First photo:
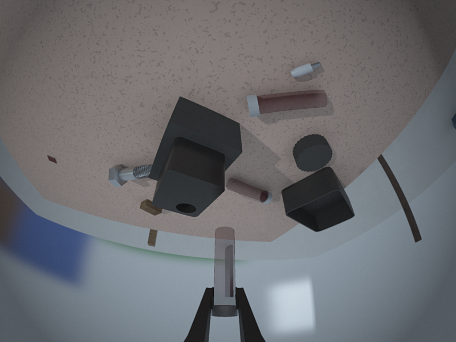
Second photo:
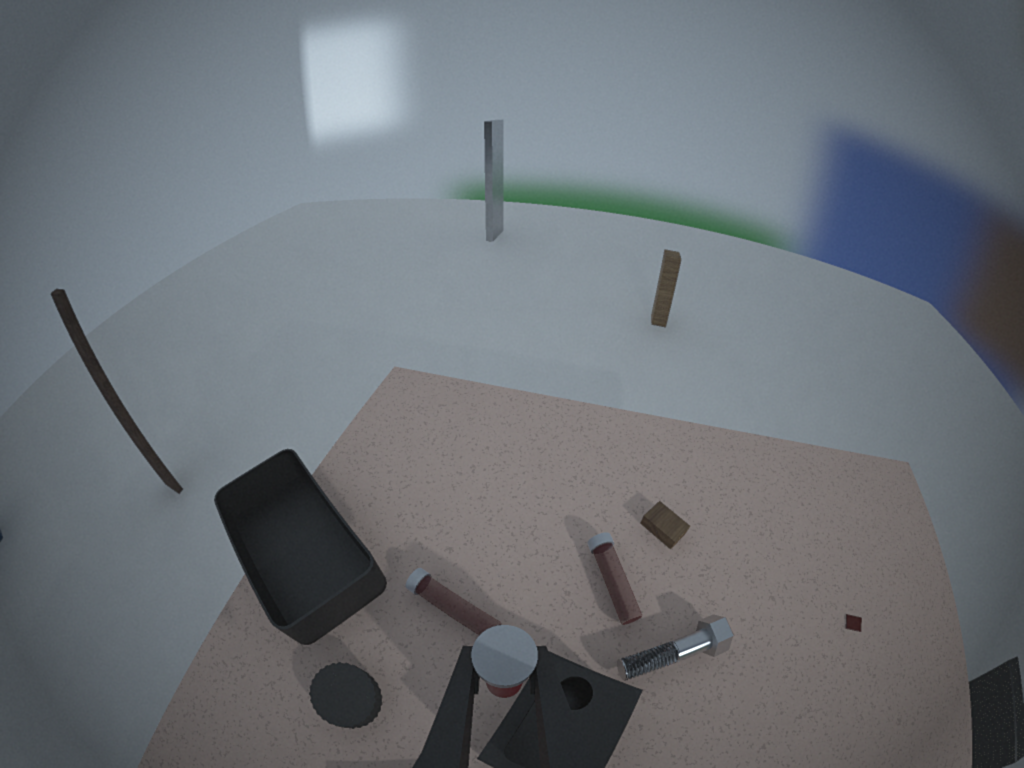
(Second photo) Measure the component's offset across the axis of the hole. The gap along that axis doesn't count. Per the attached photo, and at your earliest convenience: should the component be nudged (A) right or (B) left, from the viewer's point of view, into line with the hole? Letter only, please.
A
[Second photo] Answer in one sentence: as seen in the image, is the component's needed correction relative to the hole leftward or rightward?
Its needed correction is rightward.
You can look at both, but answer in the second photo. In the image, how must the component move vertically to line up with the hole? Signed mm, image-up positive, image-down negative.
-6 mm
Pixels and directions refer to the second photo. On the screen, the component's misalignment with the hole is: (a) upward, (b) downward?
(a) upward
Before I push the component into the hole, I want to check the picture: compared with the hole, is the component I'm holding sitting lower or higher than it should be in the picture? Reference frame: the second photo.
higher
